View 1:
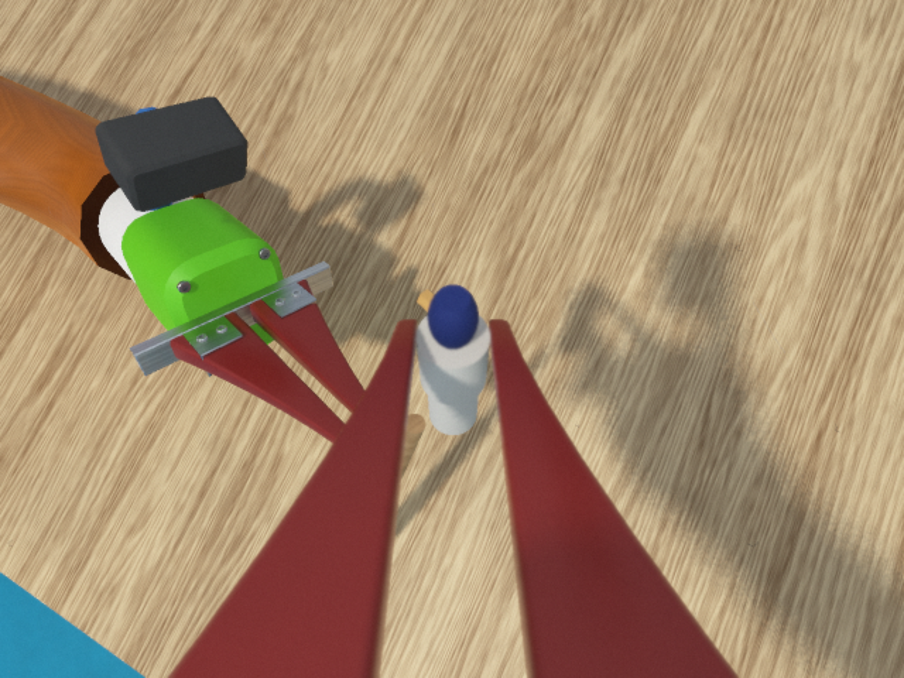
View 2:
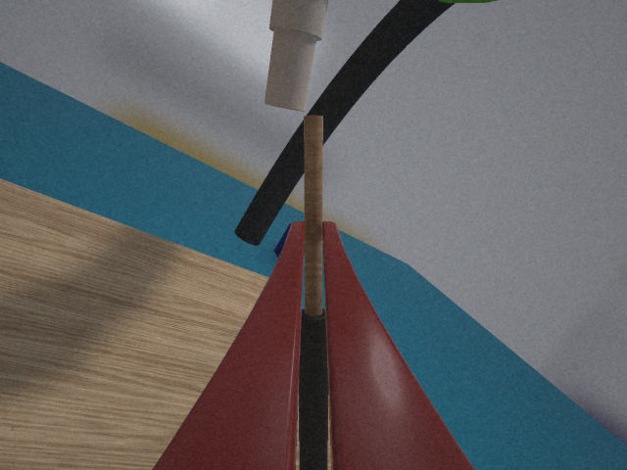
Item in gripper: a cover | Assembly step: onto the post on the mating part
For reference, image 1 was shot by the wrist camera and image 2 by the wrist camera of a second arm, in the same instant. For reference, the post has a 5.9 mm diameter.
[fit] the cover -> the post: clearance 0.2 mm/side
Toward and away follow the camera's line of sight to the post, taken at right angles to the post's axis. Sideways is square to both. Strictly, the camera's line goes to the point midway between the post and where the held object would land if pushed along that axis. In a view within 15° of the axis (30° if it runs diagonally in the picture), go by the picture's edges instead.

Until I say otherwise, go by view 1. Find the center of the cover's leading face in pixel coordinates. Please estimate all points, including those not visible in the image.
(453, 413)
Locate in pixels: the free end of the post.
(415, 423)
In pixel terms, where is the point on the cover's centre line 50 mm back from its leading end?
(453, 302)
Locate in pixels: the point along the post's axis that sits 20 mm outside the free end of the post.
(429, 388)
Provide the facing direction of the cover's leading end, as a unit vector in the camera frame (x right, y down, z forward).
[0.00, 0.55, 0.84]
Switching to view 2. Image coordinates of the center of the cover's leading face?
(284, 107)
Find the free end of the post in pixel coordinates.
(313, 116)
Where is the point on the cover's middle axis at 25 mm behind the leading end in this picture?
(297, 19)
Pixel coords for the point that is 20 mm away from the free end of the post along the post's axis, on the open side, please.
(313, 45)
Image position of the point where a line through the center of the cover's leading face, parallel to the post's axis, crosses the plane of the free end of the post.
(284, 118)
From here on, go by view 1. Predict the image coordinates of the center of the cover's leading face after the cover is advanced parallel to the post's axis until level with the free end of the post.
(450, 418)
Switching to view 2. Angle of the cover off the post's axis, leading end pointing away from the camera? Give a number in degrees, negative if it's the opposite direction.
9
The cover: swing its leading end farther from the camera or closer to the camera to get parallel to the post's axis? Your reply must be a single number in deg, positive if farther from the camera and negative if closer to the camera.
-9
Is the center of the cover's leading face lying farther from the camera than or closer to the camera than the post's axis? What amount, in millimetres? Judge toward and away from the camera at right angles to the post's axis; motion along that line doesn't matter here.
Farther, 5 mm
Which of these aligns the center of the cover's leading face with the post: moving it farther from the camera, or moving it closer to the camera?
Closer
